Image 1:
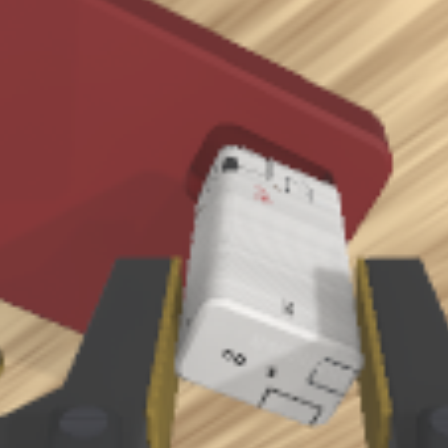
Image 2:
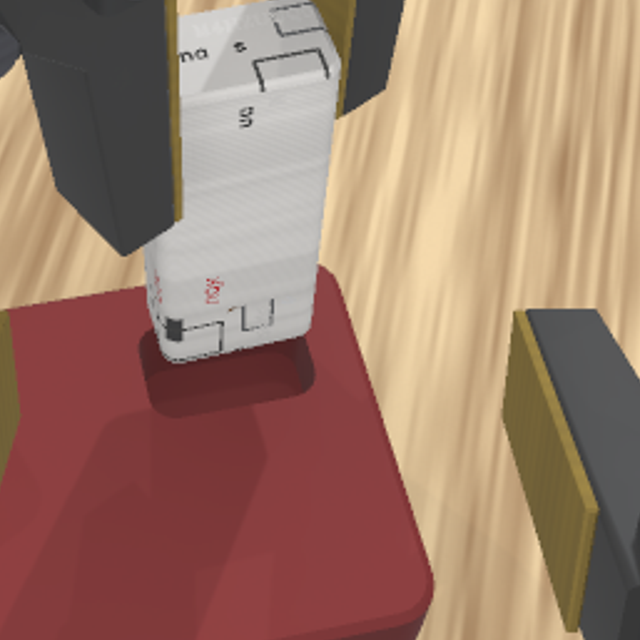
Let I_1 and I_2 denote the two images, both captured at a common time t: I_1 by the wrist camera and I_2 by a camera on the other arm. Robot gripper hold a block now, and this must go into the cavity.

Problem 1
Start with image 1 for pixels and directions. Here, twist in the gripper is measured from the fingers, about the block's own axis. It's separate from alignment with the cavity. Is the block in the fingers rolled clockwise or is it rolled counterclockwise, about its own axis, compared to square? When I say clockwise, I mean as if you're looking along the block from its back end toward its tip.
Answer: Clockwise

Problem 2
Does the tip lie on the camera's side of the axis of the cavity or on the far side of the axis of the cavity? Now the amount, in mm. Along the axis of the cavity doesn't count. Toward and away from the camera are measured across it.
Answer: Camera's side, 1.5 mm

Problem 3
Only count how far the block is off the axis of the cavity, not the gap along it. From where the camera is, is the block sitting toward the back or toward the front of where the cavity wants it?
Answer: front

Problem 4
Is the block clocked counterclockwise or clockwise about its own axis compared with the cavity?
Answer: Counterclockwise

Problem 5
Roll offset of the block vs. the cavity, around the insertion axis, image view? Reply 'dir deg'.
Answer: ccw 3
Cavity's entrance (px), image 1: [259, 184]
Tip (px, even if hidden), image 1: [268, 197]
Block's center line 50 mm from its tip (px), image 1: [268, 362]
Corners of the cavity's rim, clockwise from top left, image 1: [216, 114], [343, 176], [299, 249], [176, 192]
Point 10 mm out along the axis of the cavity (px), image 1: [259, 208]
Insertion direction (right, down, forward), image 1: [0.02, -0.52, 0.85]
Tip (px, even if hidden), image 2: [228, 314]
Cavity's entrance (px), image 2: [226, 360]
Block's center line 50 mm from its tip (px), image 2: [233, 53]
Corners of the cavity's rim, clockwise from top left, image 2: [133, 330], [294, 301], [321, 391], [154, 422]
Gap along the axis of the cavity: 8.7 mm
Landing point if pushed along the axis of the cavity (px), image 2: [228, 348]
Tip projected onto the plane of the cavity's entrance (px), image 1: [268, 176]

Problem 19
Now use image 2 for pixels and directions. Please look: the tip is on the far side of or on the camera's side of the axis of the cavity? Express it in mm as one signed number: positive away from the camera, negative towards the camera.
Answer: 2.2

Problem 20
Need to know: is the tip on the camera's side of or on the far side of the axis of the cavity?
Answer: Far side

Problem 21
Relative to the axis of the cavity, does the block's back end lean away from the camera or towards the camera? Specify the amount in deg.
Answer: 0 deg
